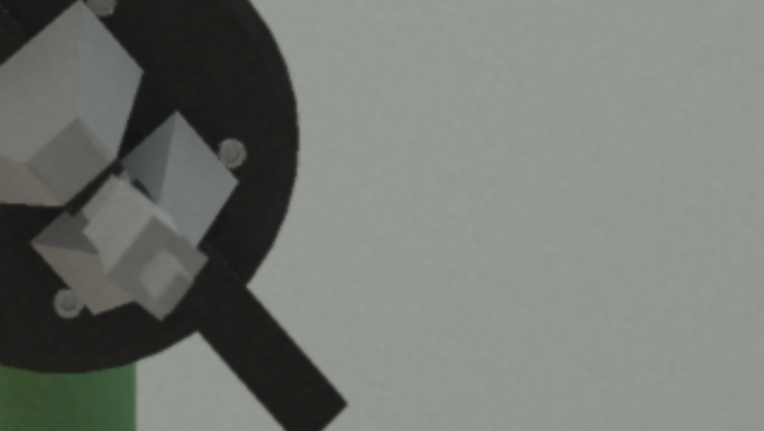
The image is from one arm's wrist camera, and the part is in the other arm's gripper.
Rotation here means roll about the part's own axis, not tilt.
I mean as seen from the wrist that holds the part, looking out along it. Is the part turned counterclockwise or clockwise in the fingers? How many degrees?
Clockwise, 10°
